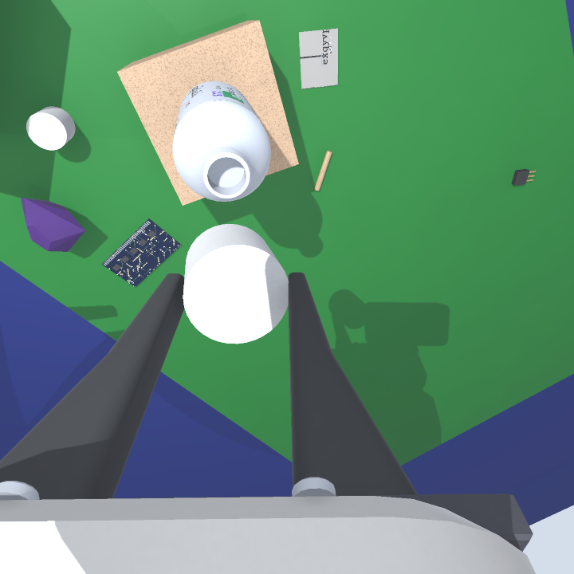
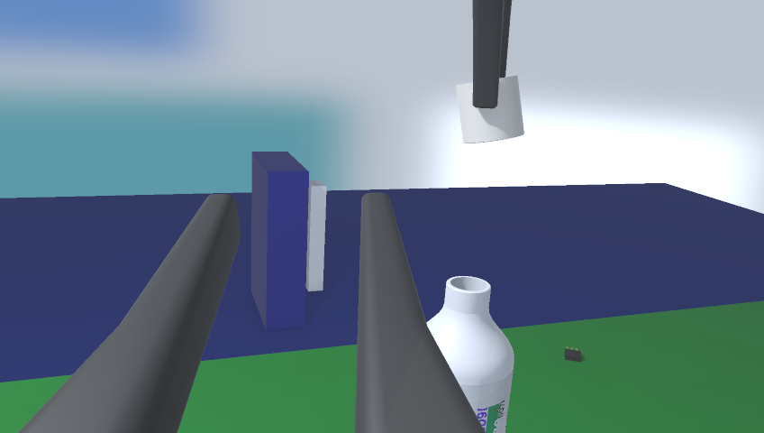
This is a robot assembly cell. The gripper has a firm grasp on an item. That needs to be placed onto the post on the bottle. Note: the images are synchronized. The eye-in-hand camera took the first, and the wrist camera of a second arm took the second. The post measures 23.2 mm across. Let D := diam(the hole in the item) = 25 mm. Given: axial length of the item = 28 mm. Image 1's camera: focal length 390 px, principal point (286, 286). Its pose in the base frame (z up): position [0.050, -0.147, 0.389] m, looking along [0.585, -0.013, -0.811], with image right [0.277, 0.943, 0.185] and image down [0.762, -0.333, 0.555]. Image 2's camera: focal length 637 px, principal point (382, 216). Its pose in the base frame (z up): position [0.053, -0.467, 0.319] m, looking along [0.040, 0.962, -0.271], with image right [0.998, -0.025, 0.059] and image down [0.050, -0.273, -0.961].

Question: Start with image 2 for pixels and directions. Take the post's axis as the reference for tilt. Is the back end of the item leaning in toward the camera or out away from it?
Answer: away
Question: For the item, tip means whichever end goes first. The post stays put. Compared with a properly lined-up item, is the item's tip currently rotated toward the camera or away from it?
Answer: The tip is rotated 3° toward the camera.
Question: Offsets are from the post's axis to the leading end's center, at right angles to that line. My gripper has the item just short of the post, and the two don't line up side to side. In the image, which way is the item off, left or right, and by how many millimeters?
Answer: Right, 4.7 mm
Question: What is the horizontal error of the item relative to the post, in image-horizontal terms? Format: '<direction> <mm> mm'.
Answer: right 4.7 mm
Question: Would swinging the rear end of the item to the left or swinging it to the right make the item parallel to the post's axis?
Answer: right
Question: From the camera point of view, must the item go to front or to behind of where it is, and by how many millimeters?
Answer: To behind, 4.5 mm
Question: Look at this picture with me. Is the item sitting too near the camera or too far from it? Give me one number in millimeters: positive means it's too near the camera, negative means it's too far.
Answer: +4.5 mm
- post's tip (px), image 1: (227, 176)
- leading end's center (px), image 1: (229, 266)
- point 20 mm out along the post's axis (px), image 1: (229, 191)
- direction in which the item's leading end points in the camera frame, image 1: [-0.21, -0.35, 0.91]
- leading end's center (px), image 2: (493, 138)
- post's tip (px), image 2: (468, 283)
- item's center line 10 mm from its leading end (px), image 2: (490, 117)
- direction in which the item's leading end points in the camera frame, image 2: [0.15, 0.97, 0.18]
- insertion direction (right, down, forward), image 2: [-0.06, 0.96, 0.27]
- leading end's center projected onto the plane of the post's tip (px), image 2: (477, 288)
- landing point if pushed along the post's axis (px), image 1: (219, 187)
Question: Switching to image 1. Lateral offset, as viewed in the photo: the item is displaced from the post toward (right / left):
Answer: Left
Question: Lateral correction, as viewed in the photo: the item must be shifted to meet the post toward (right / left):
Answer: Right
